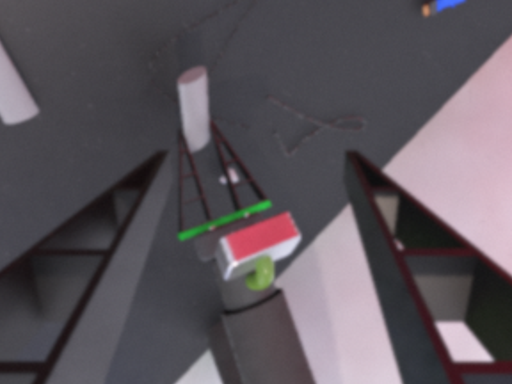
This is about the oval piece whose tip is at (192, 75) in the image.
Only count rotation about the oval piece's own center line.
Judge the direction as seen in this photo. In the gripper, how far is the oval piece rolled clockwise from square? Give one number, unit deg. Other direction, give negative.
-19
